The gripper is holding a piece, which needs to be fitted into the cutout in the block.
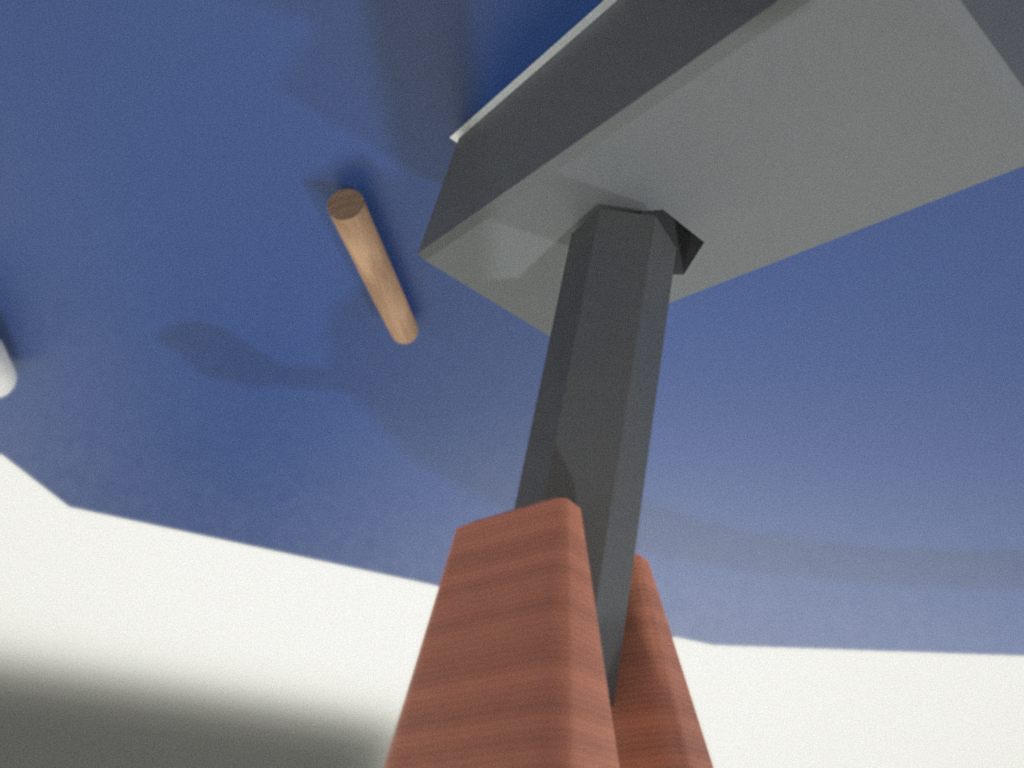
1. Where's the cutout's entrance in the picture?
[645, 245]
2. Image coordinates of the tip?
[623, 240]
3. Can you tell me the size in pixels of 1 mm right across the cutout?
7.0
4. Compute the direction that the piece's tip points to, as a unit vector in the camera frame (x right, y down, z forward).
[0.20, -0.89, 0.40]
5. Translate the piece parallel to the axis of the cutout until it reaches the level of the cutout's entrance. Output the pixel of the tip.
[625, 233]
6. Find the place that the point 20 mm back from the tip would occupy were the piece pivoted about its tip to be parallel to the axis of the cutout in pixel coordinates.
[596, 364]
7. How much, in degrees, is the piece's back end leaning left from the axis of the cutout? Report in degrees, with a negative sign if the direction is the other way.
-2
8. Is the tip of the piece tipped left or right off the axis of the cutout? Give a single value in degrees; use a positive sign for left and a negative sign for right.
2
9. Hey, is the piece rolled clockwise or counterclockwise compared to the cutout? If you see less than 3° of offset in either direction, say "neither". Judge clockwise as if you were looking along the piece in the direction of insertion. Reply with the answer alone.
Clockwise
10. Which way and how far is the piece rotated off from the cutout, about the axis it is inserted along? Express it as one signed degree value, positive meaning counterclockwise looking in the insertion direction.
-20°
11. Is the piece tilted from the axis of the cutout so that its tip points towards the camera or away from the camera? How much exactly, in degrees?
1° towards
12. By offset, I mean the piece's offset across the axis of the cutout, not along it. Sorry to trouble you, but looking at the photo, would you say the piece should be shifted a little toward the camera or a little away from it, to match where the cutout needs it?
away
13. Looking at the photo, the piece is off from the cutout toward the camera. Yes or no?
Yes
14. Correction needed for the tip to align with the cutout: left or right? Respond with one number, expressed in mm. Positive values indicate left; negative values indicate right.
-3
